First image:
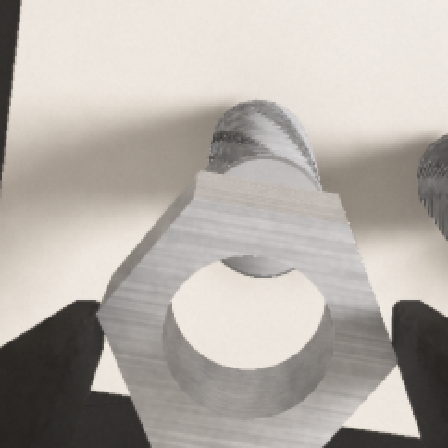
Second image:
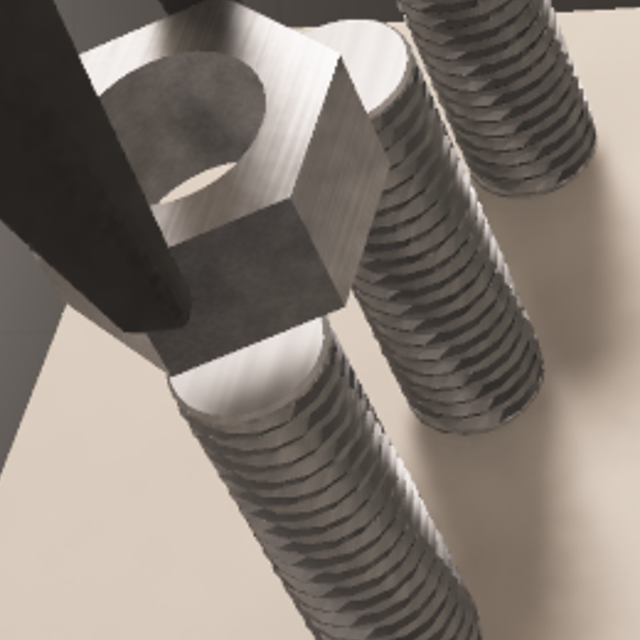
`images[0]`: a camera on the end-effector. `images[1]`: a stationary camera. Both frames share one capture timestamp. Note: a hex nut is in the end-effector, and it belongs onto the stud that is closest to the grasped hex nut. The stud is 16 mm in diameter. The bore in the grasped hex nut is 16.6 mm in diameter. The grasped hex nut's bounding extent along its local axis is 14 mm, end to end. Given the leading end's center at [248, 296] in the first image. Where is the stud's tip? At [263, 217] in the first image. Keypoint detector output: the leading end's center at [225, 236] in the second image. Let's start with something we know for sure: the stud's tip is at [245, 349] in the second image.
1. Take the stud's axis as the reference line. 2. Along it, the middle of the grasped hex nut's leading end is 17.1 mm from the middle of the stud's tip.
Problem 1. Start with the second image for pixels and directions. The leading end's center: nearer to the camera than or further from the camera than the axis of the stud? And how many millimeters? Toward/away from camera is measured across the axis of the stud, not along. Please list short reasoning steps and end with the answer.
The second image: leading end at [225, 236], stud at [245, 349]
The first image: leading end at [248, 296], stud at [263, 217]
Let g be the gap along the axis, d the offset away from the second image's camera, and s the offset to the right in the second image
s ≈ 3.2 mm
In the second image it looks 8.9 mm out along the axis: 0.69 g + 0.72 d - 0.01 s = 8.9
In the first image it looks -2.1 mm across the axis (right is positive): 0.9 d + 0.43 s = -2.1
Solving: g = 17.0 mm, d = -3.9 mm
Final answer: 3.9 mm nearer
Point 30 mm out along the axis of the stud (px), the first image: [267, 290]
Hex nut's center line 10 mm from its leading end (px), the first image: [248, 326]
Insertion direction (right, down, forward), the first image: [0.00, -0.22, 0.98]
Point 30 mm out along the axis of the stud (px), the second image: [120, 123]
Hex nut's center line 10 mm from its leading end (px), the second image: [183, 156]
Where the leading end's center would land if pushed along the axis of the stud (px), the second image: [292, 360]
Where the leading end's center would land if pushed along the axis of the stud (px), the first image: [248, 254]
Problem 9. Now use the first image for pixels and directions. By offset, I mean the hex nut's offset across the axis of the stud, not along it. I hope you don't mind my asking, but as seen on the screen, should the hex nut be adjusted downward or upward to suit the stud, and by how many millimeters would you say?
Upward, 4.6 mm
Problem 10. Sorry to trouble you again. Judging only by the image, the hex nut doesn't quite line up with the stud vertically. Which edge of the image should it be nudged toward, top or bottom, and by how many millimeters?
Top, 4.6 mm
